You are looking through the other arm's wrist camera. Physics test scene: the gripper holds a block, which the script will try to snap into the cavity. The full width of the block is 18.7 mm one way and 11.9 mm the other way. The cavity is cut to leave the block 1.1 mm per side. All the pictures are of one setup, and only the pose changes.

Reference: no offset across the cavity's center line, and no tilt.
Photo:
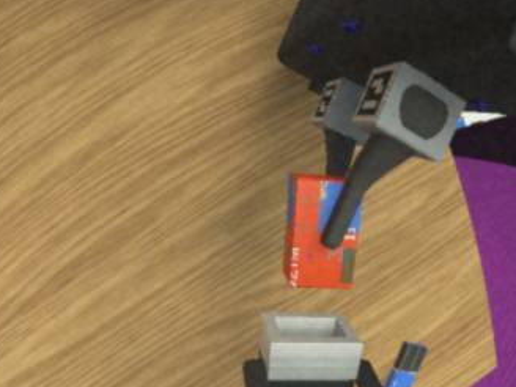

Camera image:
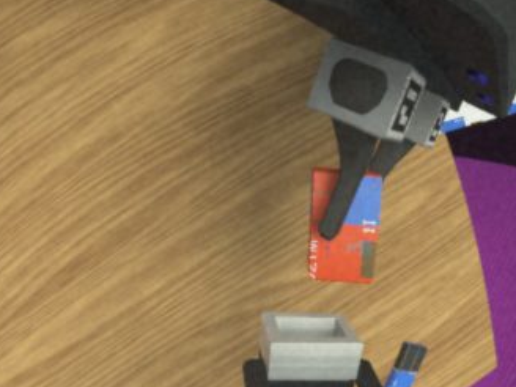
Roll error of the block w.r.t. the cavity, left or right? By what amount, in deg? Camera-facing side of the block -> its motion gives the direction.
Left, 11 degrees

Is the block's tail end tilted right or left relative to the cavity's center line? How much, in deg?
Left, 2 degrees

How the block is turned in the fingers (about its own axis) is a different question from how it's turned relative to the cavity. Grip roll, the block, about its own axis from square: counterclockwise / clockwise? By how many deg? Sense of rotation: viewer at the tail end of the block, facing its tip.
Counterclockwise, 28 degrees

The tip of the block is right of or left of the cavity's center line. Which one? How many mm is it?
Right, 7 mm
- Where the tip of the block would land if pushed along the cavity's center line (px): (331, 328)
